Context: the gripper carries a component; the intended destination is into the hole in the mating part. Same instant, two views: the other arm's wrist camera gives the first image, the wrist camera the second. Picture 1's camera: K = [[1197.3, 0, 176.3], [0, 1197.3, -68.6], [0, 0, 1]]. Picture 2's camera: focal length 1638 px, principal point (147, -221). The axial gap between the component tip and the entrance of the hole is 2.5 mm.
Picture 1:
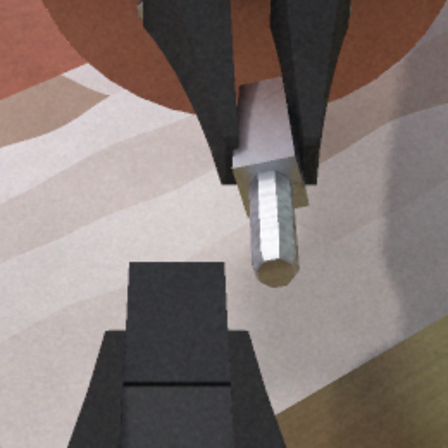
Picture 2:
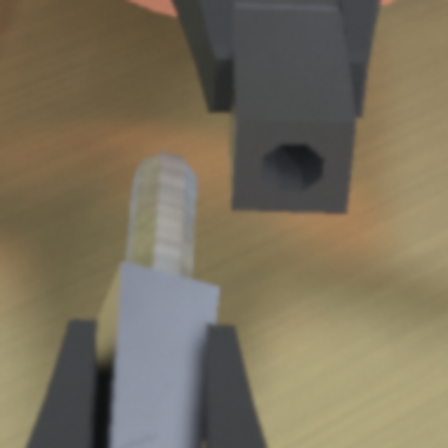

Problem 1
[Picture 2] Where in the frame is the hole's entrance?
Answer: (292, 167)

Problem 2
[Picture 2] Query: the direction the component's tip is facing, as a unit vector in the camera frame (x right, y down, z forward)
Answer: [0.06, -0.49, 0.87]

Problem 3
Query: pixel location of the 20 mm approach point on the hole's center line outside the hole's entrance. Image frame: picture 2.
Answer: (305, 337)

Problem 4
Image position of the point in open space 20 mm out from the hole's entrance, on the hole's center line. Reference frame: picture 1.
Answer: (176, 183)

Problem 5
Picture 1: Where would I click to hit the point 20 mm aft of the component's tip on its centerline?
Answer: (269, 167)

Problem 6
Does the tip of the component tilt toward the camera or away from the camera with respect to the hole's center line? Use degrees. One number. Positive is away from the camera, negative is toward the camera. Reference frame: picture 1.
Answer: -2

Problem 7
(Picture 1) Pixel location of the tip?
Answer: (276, 273)

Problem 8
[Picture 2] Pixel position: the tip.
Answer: (165, 170)

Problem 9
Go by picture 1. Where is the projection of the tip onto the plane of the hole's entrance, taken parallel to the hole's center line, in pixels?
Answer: (277, 288)

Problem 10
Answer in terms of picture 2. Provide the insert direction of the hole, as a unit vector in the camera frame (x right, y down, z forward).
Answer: [0.03, -0.46, 0.89]

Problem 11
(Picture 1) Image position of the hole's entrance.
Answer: (176, 297)

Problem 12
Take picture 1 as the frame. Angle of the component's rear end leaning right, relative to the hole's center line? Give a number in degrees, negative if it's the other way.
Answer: 2

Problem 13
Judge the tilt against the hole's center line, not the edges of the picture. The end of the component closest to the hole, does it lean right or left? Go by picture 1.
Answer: It leans left.

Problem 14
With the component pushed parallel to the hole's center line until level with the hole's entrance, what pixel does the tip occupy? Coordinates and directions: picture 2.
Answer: (166, 151)

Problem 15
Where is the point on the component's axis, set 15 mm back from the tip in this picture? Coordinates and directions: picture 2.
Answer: (156, 300)

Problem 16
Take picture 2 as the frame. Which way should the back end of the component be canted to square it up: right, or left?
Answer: It should be canted right.

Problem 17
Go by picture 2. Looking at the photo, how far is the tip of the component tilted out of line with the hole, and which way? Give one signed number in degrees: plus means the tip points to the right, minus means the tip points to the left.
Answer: 2°
